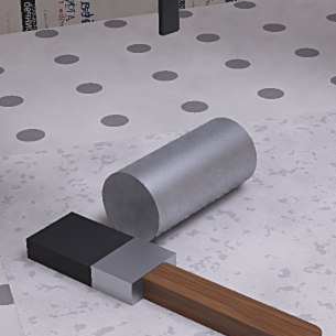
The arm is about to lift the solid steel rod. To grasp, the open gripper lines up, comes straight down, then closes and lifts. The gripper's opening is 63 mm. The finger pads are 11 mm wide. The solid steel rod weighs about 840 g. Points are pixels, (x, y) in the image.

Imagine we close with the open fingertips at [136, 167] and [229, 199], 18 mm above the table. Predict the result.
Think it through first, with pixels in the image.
Way in: clear.
The fingers overlap it by 23 mm from their tips.
Width at the pads: 40 mm
Once gripped, the pads press on it head-on.
Weight: about 840 g
Center of mass: [181, 177], 1 mm horizontally from the middle of where it's gripped
The pads can hold that.
Answer: It's held firmly, and lifts cleanly.
